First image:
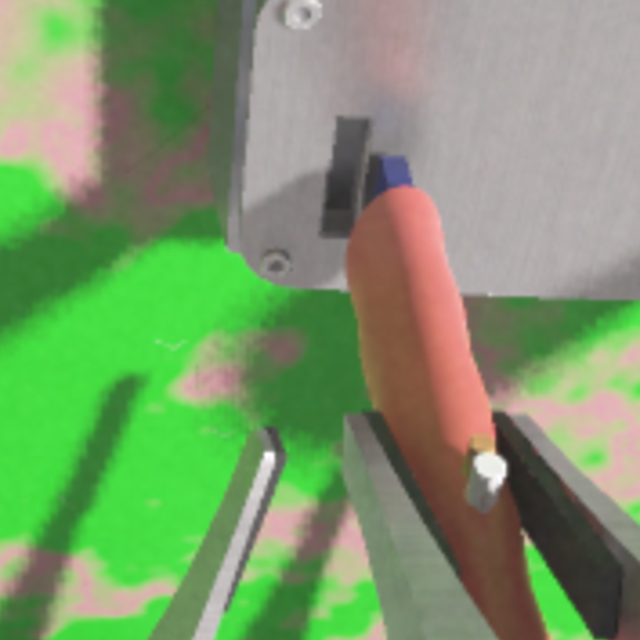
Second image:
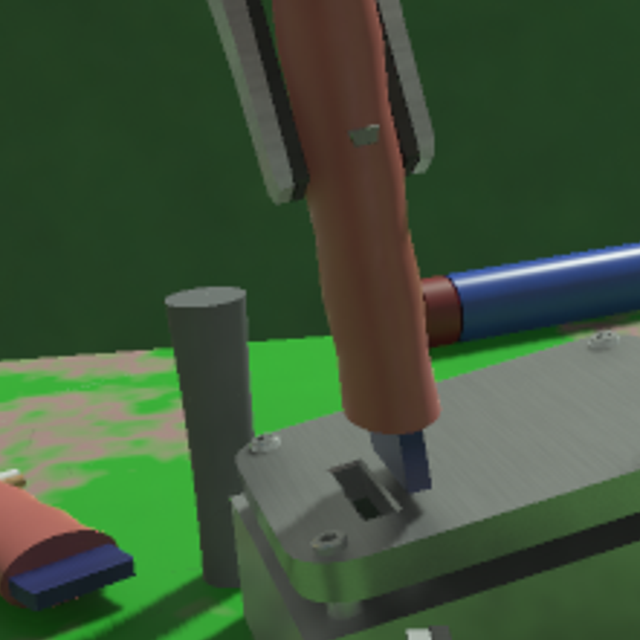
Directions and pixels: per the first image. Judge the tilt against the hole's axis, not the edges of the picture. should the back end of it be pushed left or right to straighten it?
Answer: left
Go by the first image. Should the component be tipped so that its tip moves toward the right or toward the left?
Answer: Its tip should move toward the right.
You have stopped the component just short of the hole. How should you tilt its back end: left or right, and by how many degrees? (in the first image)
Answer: Left, 3°
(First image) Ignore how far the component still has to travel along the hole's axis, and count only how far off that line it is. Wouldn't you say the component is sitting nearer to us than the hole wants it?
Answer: No
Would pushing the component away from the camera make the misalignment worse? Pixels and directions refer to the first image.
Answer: Yes
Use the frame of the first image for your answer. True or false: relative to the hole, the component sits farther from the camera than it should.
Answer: True
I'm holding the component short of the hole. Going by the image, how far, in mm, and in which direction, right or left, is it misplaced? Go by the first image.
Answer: 4.6 mm, right
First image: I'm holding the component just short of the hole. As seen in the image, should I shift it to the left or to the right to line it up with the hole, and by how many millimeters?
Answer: To the left, 4.6 mm
